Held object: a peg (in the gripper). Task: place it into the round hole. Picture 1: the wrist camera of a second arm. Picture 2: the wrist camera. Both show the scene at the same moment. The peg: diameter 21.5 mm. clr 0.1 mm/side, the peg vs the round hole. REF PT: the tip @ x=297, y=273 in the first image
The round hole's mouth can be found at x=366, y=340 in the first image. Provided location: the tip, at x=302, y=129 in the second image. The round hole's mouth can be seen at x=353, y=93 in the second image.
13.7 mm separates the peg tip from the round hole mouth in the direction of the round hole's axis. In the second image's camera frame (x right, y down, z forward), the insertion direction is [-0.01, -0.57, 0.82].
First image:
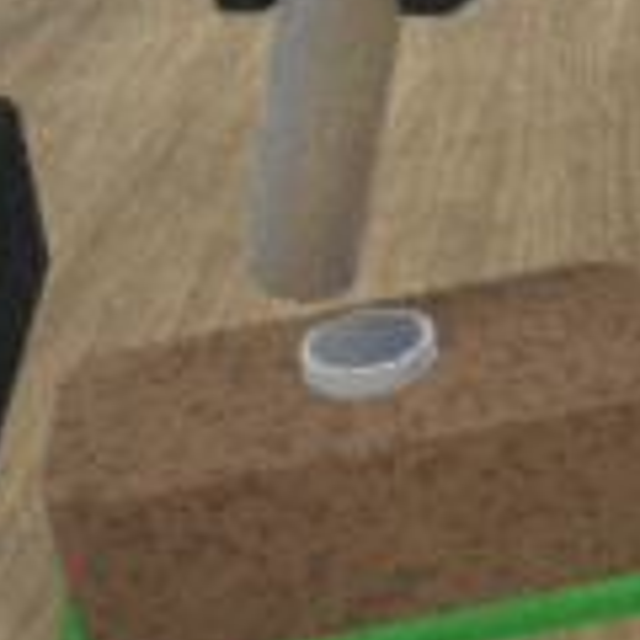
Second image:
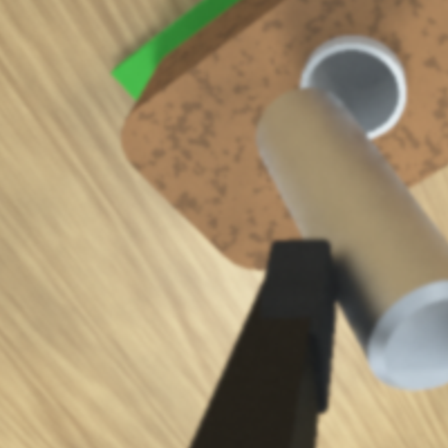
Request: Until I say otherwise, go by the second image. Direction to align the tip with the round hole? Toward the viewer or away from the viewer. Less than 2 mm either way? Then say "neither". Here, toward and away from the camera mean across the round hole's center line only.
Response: toward

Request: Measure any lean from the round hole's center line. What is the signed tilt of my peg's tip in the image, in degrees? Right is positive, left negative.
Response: -21°

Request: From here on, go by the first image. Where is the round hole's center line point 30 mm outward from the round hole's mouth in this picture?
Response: x=338, y=190

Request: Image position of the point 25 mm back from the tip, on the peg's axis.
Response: x=316, y=159

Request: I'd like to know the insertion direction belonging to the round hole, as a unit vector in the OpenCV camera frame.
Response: [0.14, 0.93, 0.34]

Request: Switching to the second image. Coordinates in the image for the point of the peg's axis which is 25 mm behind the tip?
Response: x=336, y=184

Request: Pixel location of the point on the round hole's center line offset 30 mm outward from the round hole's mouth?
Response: x=347, y=156

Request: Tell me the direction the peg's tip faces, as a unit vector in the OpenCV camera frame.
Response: [-0.37, -0.54, 0.76]

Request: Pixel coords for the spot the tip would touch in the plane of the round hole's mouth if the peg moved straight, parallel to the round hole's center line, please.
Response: x=307, y=102

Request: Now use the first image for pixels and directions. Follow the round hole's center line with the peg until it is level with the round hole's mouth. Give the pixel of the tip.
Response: x=310, y=339

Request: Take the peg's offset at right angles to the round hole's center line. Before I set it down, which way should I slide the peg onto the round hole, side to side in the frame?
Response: Right
